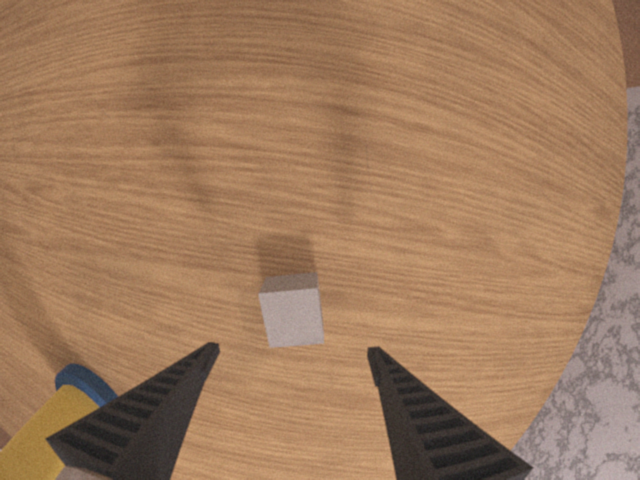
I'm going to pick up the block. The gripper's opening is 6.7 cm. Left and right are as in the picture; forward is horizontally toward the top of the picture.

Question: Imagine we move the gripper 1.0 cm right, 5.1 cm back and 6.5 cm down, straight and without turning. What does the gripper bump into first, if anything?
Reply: The table

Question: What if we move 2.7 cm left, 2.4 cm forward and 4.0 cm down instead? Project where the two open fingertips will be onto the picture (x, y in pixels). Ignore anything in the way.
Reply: (192, 269) and (307, 272)

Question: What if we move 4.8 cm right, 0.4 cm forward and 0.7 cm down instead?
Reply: (324, 335) and (458, 328)
